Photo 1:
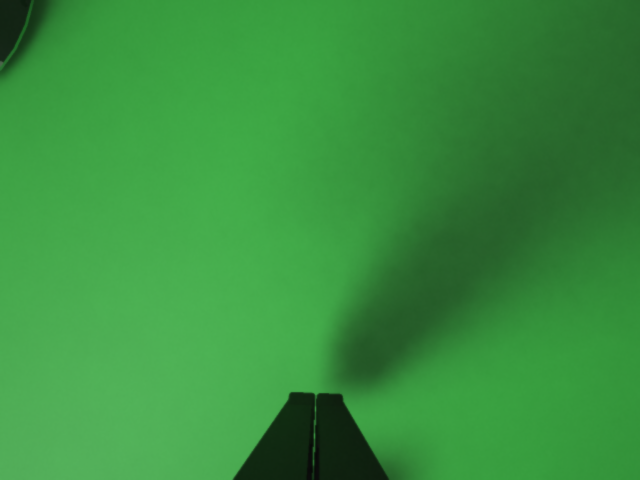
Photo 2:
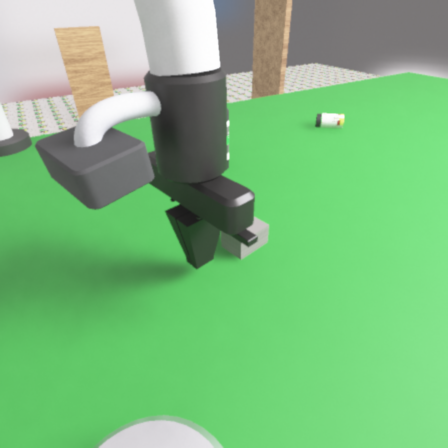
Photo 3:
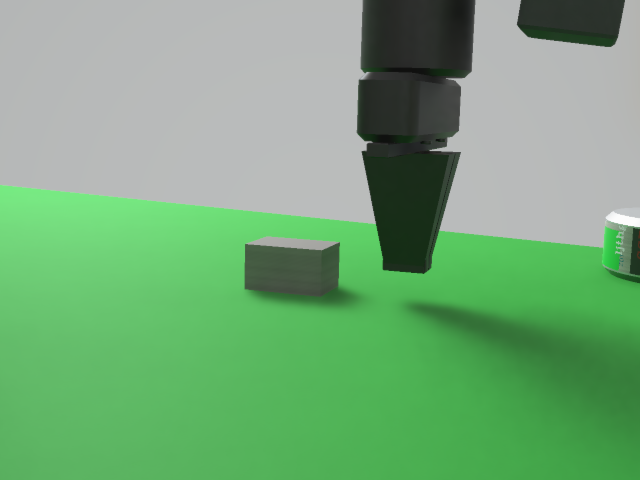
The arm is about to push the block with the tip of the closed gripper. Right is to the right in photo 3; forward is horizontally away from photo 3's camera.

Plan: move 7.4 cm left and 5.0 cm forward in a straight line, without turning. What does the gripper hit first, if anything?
The block
